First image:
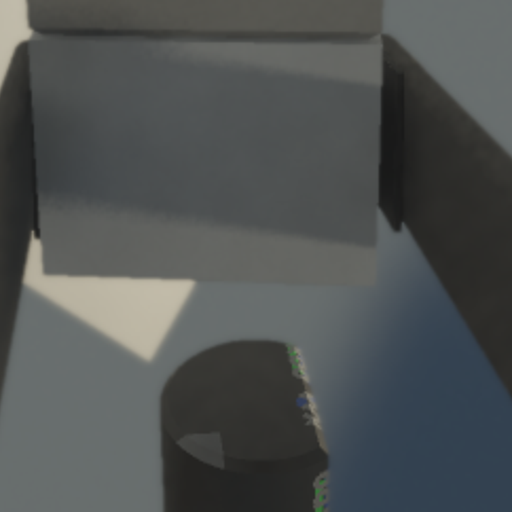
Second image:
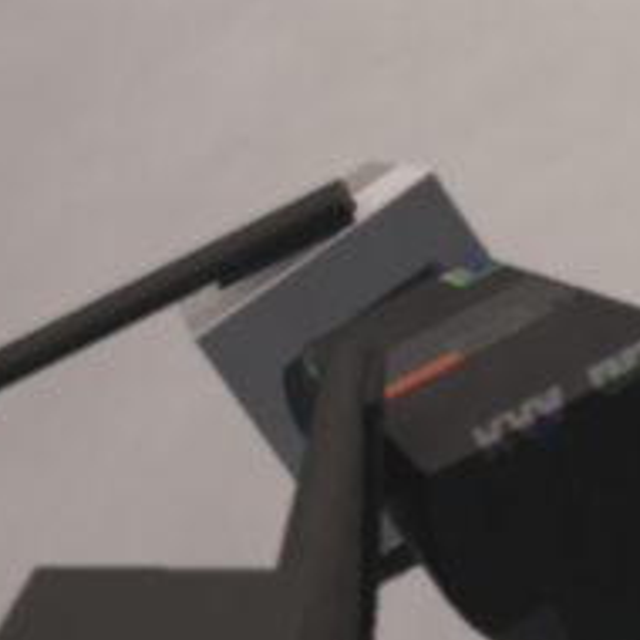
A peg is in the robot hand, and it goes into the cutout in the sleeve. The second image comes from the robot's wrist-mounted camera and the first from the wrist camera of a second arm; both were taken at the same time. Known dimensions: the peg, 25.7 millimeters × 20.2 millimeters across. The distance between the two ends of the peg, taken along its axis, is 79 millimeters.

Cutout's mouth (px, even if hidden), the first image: [215, 197]
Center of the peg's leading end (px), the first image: [257, 395]
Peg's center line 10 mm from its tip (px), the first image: [258, 459]
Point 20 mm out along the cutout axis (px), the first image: [217, 338]
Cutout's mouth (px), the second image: [396, 369]
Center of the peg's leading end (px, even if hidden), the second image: [420, 357]
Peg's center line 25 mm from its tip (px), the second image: [461, 386]
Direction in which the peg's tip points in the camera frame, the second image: [-0.22, 0.01, 0.98]
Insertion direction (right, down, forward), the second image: [-0.23, 0.00, 0.97]
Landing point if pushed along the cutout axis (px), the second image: [382, 330]
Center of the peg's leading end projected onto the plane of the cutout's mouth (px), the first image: [257, 193]
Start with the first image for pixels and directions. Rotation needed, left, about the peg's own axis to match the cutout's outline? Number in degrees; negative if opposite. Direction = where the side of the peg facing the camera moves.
8.6
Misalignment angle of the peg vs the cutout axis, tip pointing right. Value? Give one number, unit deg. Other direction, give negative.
-0.4
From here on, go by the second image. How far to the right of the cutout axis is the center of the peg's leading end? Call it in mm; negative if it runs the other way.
-1.8
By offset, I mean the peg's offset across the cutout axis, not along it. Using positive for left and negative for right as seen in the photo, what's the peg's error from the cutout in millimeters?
+1.8 mm
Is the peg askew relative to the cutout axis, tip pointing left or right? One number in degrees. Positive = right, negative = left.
0.5
